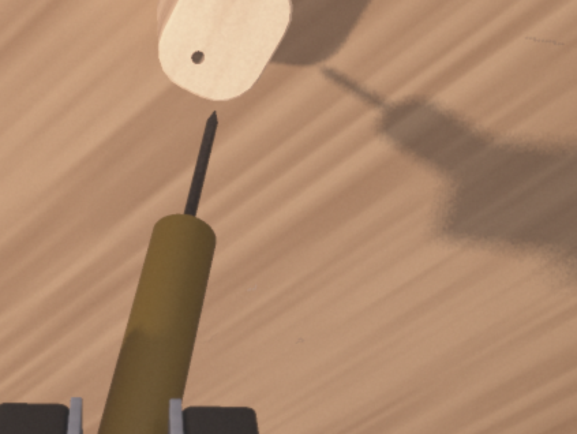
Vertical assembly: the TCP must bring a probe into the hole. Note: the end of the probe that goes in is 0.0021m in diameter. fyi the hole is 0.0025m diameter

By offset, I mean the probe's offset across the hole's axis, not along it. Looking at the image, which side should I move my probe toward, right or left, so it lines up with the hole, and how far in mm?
Left, 1.6 mm

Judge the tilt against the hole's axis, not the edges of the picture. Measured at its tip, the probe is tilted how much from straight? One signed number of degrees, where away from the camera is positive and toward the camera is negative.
-14°

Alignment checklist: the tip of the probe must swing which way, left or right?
left

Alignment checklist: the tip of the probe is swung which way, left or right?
right

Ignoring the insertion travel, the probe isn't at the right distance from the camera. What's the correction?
Bring it closer to the camera.

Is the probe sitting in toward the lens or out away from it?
out

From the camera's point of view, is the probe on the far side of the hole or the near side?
The far side
